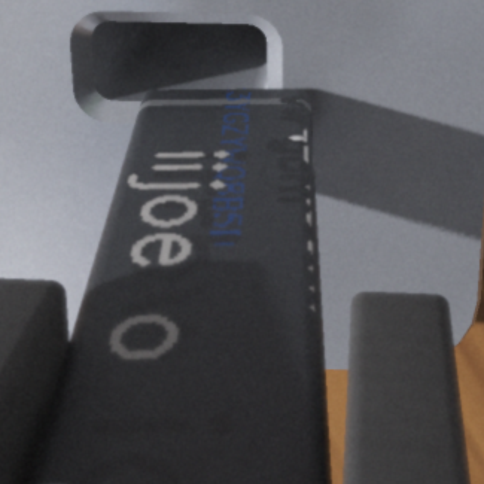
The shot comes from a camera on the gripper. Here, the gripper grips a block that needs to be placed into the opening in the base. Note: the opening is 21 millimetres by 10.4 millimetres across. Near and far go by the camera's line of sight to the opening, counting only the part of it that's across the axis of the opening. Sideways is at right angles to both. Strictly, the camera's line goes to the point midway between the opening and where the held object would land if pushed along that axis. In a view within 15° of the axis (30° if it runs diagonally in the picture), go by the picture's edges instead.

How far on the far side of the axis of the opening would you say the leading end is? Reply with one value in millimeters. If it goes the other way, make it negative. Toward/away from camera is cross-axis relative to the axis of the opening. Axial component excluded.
+3.7
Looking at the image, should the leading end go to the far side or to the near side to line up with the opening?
Near side
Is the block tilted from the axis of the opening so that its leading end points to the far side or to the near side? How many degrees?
2° to the near side
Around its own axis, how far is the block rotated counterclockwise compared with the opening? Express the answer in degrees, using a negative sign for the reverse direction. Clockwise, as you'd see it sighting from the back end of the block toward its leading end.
0
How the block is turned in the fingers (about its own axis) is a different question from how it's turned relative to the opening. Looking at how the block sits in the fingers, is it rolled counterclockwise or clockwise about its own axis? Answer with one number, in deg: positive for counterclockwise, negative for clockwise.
0
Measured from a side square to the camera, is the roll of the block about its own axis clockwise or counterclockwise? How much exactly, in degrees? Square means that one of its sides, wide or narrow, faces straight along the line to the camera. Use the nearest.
7° counterclockwise
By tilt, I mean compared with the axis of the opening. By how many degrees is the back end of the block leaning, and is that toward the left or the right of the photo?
5°, toward the right.
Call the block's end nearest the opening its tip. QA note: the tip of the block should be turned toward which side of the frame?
Right
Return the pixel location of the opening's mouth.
(176, 69)
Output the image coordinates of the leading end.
(227, 122)
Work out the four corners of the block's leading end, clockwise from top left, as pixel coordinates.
(141, 89), (310, 87), (310, 154), (145, 156)
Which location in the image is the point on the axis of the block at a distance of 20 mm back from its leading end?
(215, 226)
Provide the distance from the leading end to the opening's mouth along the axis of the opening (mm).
1.4
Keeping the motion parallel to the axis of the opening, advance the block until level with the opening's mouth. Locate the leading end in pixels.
(228, 117)
